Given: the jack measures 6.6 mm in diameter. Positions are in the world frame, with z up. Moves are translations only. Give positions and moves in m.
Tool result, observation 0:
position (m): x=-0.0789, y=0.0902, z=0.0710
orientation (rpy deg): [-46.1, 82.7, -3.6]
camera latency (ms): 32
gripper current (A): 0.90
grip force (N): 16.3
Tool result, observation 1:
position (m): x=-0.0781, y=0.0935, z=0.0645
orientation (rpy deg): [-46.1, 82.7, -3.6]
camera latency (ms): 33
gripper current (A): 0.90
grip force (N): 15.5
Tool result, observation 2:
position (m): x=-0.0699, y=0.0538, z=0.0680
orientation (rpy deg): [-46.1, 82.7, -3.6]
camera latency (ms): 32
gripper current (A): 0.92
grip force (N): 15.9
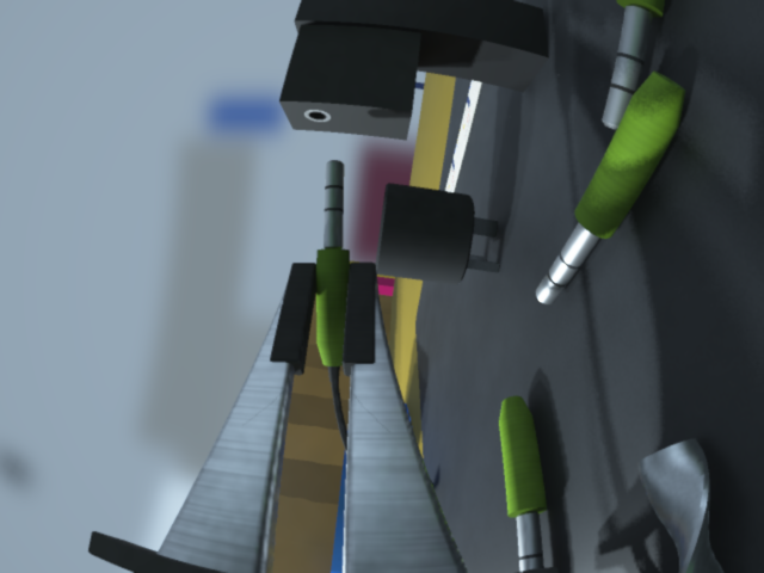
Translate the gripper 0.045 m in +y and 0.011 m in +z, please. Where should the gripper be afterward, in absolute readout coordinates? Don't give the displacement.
x=-0.0699, y=0.0988, z=0.0790
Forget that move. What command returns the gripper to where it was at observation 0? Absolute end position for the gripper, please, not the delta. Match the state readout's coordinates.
x=-0.0789, y=0.0902, z=0.0710
